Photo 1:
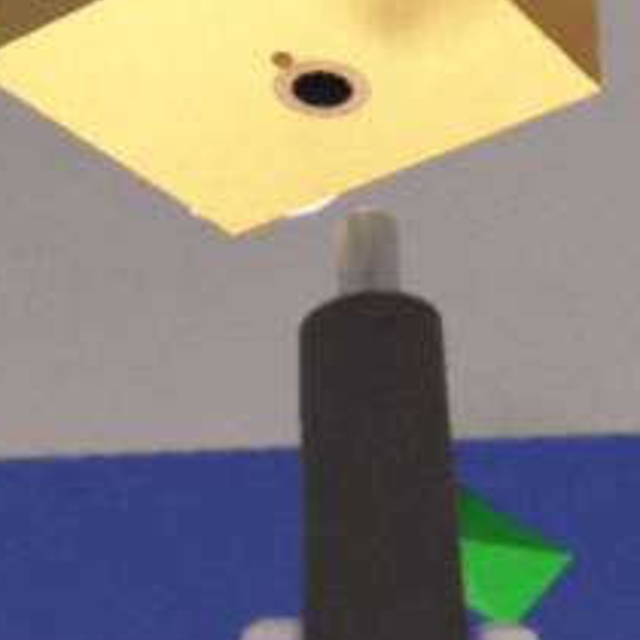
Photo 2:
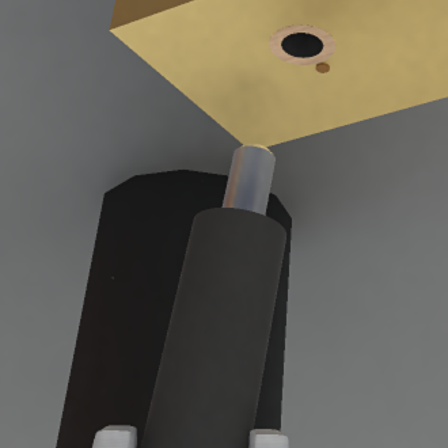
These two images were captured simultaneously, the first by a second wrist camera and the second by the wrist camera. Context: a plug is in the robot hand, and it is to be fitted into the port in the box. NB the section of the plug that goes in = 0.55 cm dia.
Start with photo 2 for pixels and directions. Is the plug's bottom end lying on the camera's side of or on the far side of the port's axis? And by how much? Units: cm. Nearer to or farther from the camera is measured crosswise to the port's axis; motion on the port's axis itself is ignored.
Far side, 0.2 cm
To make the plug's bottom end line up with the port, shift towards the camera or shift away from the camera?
Towards
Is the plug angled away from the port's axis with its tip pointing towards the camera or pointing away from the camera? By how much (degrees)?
Towards, 3°
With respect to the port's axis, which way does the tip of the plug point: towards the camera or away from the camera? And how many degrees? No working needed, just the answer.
Towards, 3°
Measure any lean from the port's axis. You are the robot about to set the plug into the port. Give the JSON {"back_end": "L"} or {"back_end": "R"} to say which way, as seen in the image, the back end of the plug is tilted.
{"back_end": "L"}
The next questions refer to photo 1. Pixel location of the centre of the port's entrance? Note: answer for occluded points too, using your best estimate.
[322, 89]
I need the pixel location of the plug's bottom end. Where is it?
[365, 221]
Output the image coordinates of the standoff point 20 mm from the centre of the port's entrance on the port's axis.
[304, 273]
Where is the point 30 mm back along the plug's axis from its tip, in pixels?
[381, 551]
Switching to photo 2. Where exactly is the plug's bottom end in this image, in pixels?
[255, 150]
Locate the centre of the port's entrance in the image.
[302, 45]
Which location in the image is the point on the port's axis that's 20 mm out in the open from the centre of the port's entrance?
[294, 171]
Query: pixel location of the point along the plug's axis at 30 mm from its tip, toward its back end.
[208, 383]
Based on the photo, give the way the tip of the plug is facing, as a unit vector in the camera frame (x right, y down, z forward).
[0.12, -0.81, 0.58]
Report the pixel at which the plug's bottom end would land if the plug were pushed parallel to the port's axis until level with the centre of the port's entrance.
[264, 51]
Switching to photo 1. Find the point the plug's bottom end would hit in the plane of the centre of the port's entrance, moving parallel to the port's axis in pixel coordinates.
[376, 75]
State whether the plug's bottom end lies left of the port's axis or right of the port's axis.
Right
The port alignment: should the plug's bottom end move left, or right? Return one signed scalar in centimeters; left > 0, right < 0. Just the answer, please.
0.5
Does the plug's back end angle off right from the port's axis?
Yes
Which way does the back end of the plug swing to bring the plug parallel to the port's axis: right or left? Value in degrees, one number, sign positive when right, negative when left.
-5
